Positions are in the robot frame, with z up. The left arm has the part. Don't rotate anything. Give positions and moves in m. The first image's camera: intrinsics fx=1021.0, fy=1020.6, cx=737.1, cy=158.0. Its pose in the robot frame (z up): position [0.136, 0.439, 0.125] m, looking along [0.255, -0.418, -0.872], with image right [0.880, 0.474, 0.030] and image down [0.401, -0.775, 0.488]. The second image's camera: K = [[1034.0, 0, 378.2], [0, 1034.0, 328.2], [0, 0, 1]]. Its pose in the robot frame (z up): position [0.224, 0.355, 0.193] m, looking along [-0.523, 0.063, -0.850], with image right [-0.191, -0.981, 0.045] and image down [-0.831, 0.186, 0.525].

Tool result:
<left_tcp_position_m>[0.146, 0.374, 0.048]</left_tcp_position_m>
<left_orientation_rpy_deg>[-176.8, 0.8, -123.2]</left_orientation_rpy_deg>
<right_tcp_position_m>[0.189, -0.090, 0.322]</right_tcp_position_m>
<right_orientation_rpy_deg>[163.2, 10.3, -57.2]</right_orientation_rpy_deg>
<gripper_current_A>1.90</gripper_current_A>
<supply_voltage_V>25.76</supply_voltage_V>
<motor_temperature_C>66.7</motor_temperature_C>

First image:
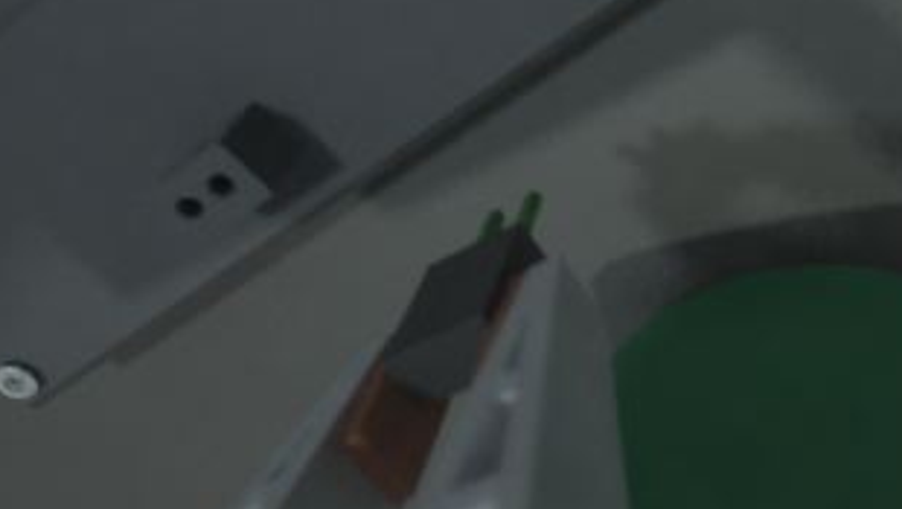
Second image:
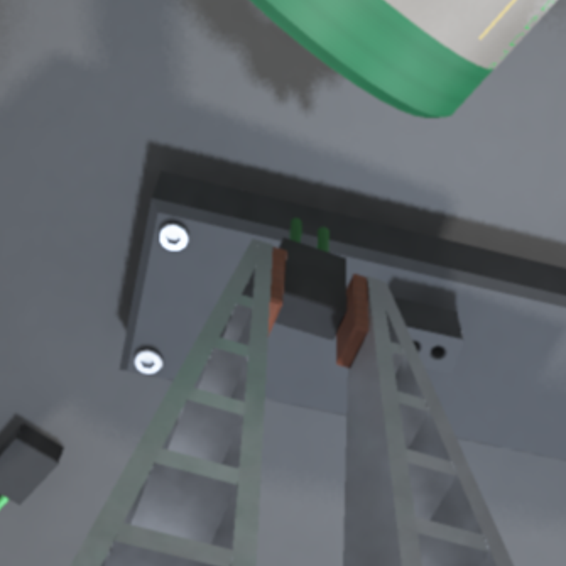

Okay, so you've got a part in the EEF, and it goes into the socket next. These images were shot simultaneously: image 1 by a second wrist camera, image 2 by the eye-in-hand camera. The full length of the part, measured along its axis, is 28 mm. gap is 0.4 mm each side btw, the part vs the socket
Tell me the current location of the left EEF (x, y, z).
[0.146, 0.374, 0.048]

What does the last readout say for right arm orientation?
[163.2, 10.3, -57.2]

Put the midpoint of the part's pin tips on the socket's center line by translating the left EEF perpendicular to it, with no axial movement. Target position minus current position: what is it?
[-0.031, -0.016, 0.000]
